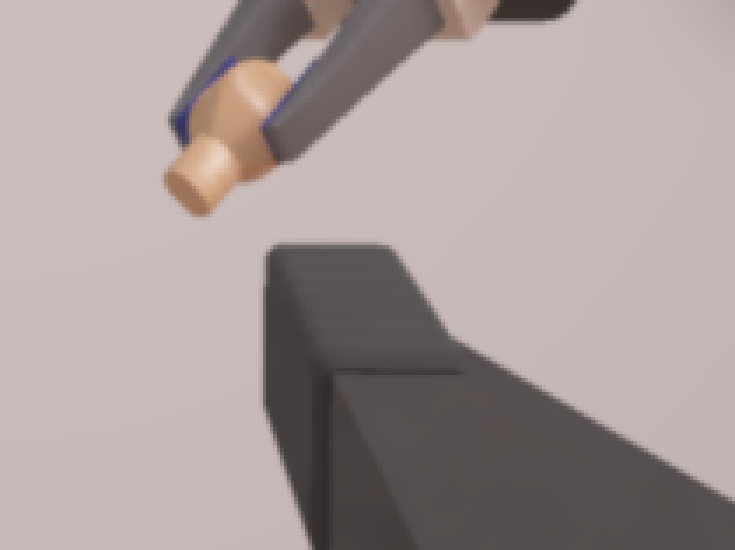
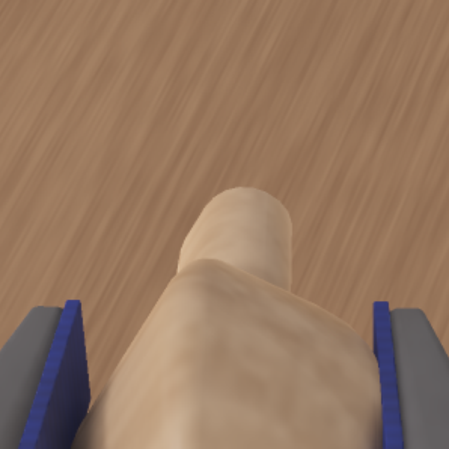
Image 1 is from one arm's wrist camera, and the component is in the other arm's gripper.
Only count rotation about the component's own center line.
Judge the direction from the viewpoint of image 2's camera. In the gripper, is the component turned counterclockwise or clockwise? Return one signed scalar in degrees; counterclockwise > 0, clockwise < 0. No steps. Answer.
-30

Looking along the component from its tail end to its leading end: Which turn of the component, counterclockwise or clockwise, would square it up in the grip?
counterclockwise

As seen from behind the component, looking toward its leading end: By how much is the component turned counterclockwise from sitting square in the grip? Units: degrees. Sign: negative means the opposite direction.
-30

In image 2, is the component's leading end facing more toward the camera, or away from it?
away

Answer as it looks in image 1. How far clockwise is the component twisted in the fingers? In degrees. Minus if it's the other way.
-30
